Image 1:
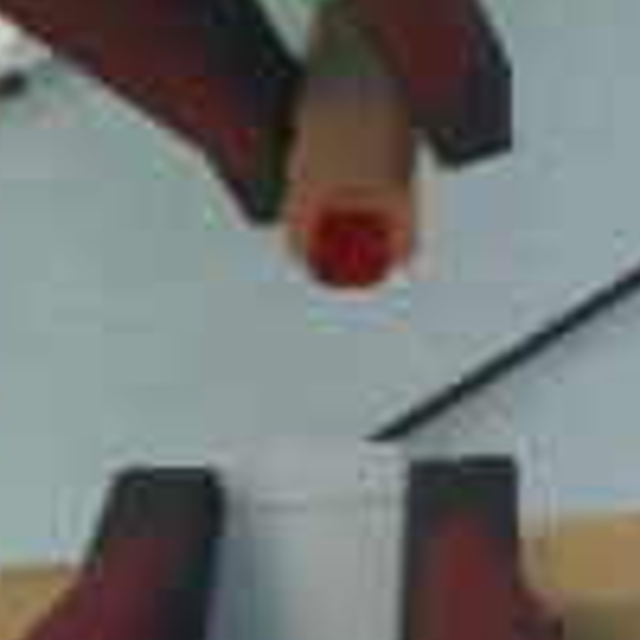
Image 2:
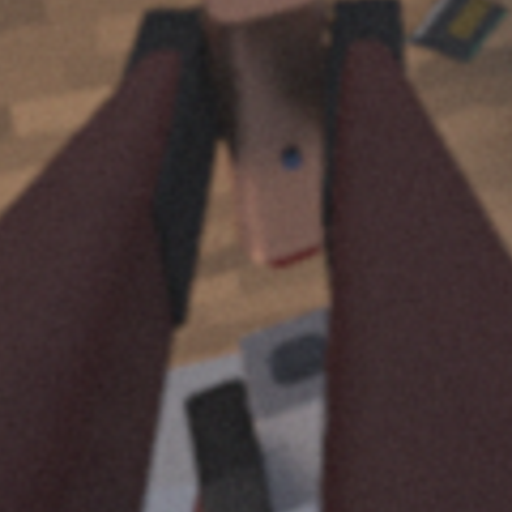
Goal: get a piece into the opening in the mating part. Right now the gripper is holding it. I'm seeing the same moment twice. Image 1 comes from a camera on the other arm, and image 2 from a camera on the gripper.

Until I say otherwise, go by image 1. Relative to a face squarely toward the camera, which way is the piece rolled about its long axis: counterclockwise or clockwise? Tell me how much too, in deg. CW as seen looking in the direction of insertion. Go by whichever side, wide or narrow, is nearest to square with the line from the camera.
Hard to tell from this view: somewhere between 21 degrees clockwise and 7 degrees counterclockwise. I'd look again from closer, or from another side.
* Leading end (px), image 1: [348, 268]
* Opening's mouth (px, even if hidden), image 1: [328, 488]
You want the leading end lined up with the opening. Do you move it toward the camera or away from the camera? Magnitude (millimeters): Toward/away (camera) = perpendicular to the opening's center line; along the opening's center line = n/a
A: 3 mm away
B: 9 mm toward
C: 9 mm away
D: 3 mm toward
A
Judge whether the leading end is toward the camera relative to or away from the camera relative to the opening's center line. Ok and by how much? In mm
Toward, 3 mm
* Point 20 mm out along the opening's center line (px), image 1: [340, 338]
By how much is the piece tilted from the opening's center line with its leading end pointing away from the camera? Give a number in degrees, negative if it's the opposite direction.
0
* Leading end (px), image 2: [292, 246]
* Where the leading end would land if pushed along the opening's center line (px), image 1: [332, 470]
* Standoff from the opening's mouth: 28 mm
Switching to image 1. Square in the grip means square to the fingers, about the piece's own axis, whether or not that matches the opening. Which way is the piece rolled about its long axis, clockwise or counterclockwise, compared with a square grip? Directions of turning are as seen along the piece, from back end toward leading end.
Counterclockwise
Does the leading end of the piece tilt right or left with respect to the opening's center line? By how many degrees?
0 degrees
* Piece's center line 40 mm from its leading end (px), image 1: [365, 56]
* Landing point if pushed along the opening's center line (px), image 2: [308, 373]
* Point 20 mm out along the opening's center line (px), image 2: [288, 270]
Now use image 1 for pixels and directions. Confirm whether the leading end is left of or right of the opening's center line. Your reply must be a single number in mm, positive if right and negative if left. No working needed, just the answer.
0
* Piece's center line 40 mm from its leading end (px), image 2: [266, 27]
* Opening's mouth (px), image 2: [299, 358]
